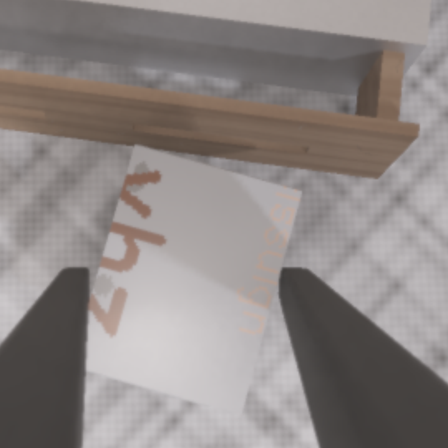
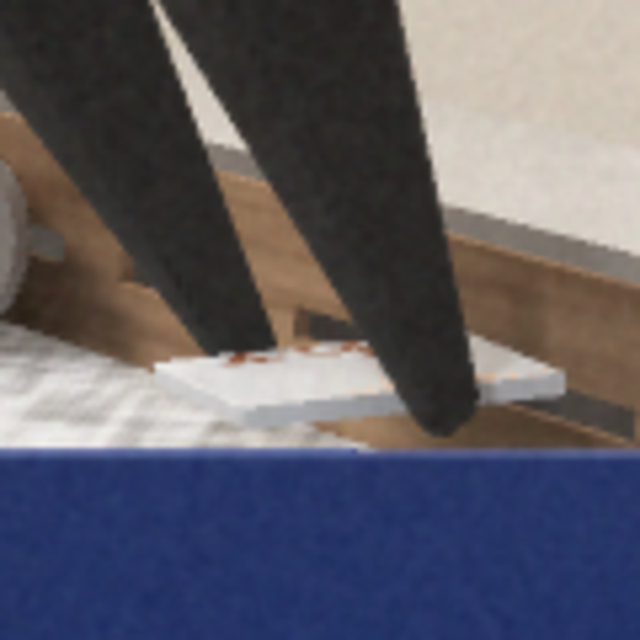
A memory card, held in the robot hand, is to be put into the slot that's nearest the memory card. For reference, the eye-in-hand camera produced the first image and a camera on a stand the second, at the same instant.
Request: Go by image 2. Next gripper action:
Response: Swing the memory card's tail end 4.1° up in the image and 9.0° towards the camera, pivoting on its leading end. Shift the memory card 4.3 mm down in the image and 0.8 mm away from the camera. Then slide it straight in.
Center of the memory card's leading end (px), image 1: (218, 167)
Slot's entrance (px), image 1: (220, 138)
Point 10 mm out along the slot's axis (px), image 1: (211, 205)
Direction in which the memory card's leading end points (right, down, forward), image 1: [0.28, -0.96, 0.10]
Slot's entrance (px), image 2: (561, 405)
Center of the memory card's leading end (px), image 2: (514, 361)
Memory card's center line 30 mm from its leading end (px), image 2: (217, 393)
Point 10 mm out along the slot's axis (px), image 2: (471, 408)
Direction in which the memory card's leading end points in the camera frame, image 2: [0.97, -0.09, 0.24]
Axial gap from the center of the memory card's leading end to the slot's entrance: 5.5 mm
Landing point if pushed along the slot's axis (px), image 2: (564, 360)
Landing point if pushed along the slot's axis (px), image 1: (222, 130)
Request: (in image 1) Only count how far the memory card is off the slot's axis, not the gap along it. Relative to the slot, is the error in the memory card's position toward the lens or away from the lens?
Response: Toward the lens
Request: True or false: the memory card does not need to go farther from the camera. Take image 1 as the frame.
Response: False
